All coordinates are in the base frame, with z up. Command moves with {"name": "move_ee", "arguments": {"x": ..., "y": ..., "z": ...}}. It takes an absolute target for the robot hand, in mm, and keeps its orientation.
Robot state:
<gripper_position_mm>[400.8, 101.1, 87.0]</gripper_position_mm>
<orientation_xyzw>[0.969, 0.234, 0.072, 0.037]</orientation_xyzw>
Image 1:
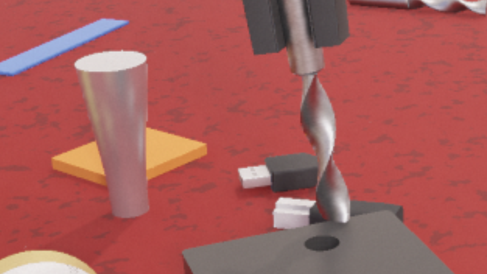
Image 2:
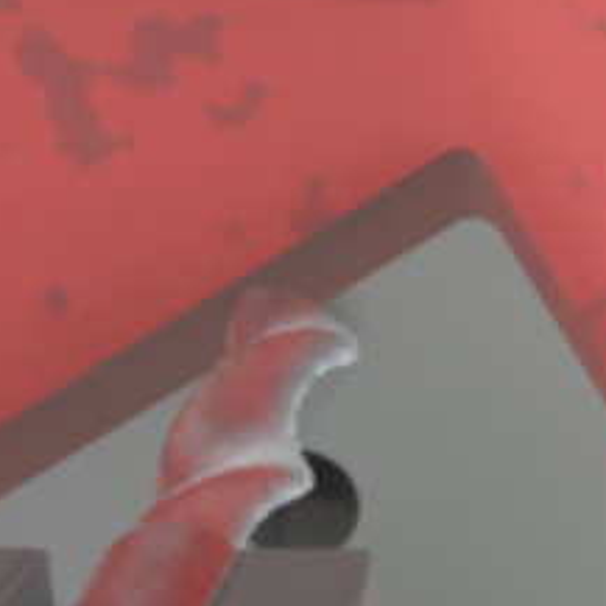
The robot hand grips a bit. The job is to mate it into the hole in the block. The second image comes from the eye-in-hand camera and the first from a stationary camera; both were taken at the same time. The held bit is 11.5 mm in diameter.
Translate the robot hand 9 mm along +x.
{"name": "move_ee", "arguments": {"x": 409.8, "y": 101.1, "z": 87.0}}
